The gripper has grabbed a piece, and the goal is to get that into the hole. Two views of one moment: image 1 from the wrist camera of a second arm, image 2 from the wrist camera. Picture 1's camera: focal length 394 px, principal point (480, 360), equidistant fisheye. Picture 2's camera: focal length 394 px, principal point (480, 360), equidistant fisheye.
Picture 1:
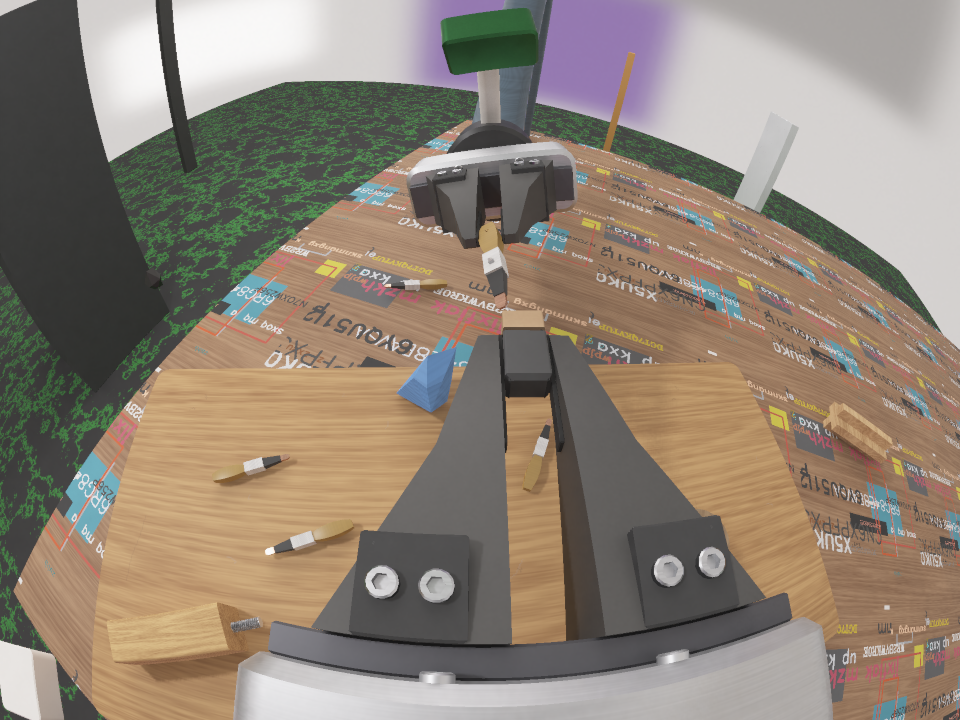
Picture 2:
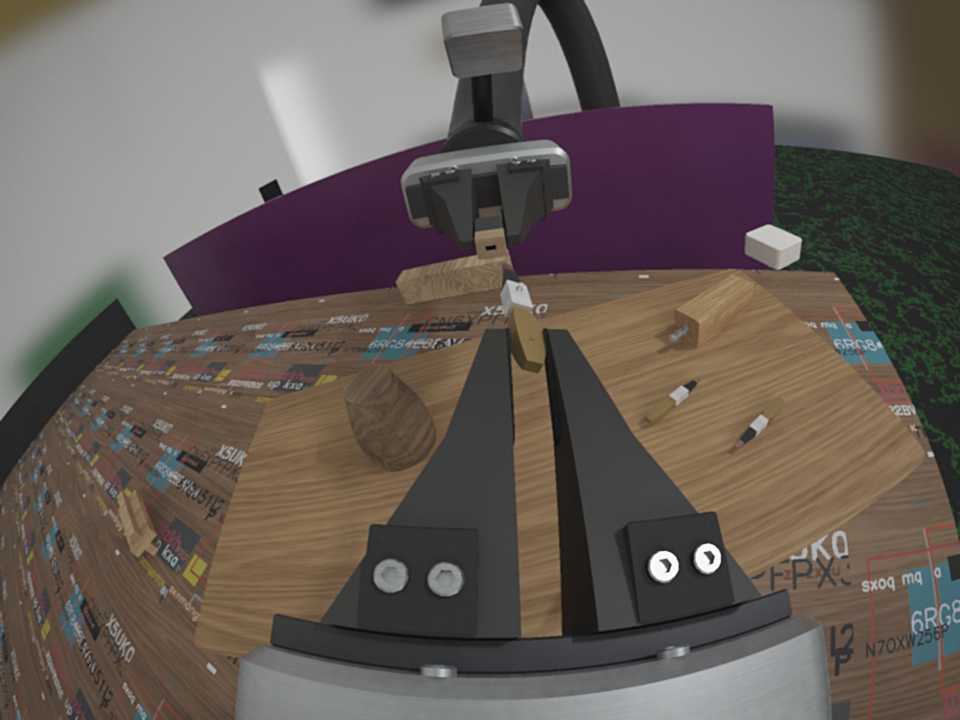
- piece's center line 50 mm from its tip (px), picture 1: (489, 231)

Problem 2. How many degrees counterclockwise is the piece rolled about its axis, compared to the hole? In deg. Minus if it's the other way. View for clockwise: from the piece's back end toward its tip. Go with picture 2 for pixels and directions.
-28.4

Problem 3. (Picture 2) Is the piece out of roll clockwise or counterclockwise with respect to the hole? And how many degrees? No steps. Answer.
clockwise, 28.4°

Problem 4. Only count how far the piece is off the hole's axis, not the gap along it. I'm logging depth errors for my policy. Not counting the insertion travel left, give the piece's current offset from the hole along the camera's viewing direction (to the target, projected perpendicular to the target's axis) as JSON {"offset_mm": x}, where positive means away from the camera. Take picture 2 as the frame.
{"offset_mm": 2.9}
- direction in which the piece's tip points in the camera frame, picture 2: [-0.07, -0.65, 0.75]
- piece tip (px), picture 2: (506, 264)
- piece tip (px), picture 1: (502, 308)
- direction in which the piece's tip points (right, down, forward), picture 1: [0.06, 0.72, -0.69]
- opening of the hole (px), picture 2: (491, 247)

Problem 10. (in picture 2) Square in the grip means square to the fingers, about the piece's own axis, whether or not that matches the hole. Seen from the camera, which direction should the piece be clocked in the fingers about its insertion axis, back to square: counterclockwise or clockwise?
counterclockwise

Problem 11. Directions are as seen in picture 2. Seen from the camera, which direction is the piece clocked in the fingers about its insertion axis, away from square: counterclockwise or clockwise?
clockwise
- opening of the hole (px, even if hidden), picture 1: (521, 321)
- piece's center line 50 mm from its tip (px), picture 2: (530, 355)
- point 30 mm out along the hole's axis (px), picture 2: (493, 287)
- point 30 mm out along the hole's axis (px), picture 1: (514, 262)
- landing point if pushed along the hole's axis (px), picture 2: (505, 253)

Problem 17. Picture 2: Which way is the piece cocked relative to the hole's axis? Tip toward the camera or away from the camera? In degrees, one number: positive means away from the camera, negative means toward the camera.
-1.2

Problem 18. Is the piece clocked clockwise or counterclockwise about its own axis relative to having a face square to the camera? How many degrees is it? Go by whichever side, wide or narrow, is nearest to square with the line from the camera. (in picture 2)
clockwise, 35.0°
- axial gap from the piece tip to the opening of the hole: 9.7 mm
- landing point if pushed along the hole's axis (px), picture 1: (503, 329)

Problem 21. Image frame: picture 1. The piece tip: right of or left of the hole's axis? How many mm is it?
left, 5.2 mm
